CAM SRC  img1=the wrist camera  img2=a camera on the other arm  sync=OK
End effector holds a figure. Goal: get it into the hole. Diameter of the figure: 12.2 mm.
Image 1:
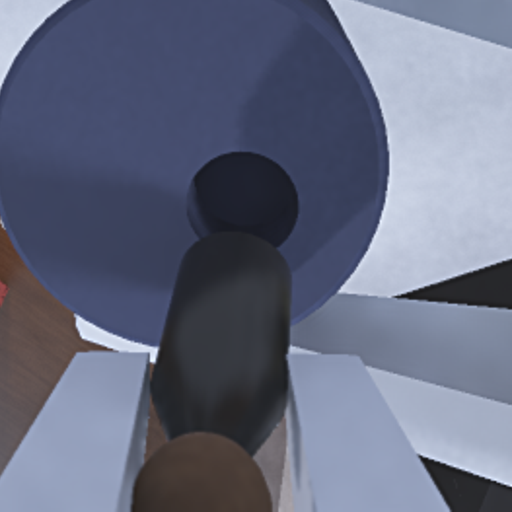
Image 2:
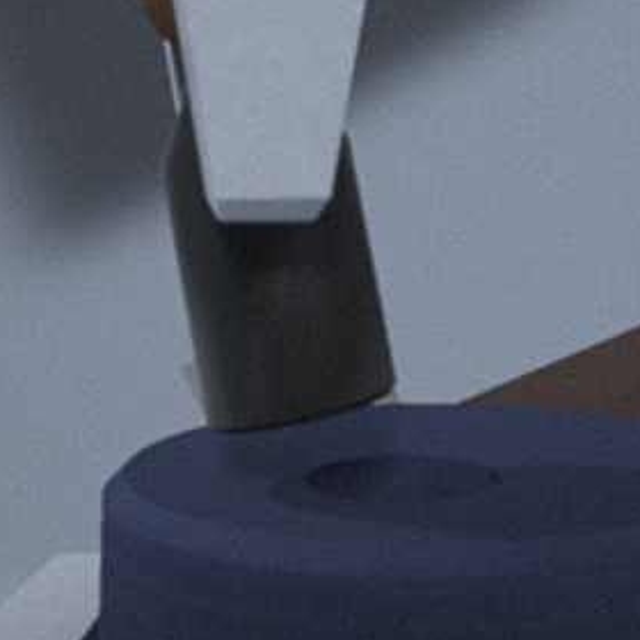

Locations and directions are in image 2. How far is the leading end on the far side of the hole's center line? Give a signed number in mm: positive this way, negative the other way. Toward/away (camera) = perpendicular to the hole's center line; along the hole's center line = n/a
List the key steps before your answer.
Image 2: leading end at [304, 409], hole at [402, 476]
Image 1: leading end at [235, 277], hole at [242, 205]
Let g be the gap along the axis, d the offset away from image 2's camera, and s the offset to the right in image 2
s ≈ -6.3 mm
In image 2 it looks 4.1 mm out along the axis: 0.97 g + 0.23 d + 0.01 s = 4.1
In image 1 it looks 0.0 mm across the axis (right is positive): -0.99 d + 0.14 s = 0.0
Solving: g = 4.5 mm, d = -0.9 mm
Answer: -0.9
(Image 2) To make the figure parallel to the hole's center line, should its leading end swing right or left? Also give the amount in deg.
Left, 11°
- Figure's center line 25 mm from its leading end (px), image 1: [205, 478]
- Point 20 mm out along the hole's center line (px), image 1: [234, 292]
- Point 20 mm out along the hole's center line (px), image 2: [402, 167]
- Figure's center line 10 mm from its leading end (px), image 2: [275, 254]
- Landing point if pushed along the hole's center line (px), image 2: [303, 481]
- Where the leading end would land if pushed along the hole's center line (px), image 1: [237, 258]
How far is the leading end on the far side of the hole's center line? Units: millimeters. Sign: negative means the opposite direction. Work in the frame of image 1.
6.3
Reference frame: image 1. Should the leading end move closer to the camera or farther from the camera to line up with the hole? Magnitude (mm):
Closer, 6.3 mm
